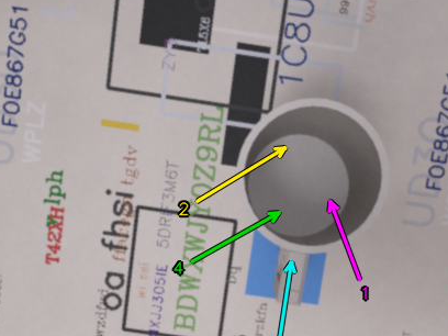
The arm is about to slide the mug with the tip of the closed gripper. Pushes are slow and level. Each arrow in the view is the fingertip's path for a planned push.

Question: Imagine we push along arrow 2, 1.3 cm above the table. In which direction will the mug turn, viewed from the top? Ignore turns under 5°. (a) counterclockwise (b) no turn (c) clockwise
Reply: c
